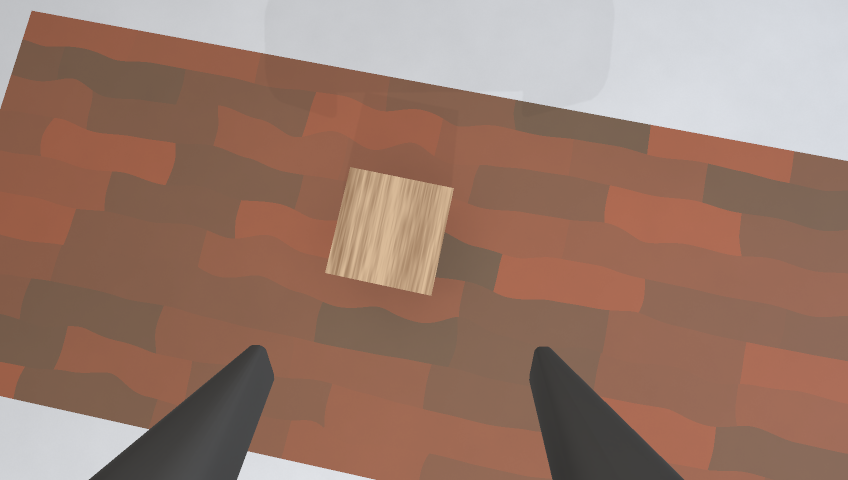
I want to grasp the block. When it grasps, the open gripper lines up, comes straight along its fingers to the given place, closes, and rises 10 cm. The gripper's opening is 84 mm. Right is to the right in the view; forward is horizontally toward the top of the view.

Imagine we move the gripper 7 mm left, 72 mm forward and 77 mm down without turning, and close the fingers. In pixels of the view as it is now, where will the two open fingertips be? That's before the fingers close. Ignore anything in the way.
[318, 193] and [478, 193]

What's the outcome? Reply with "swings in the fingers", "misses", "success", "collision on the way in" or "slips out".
success

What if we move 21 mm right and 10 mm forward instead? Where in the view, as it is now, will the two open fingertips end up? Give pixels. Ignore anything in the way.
[334, 329] and [595, 330]

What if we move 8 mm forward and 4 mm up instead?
[266, 337] and [533, 338]

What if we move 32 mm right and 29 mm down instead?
[380, 349] and [597, 350]

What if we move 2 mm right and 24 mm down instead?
[300, 350] and [522, 351]

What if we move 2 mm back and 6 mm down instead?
[276, 365] and [527, 366]

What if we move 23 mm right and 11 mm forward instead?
[342, 328] and [603, 329]

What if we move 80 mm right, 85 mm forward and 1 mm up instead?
[512, 104] and [764, 103]

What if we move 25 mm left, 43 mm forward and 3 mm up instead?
[195, 229] and [452, 229]
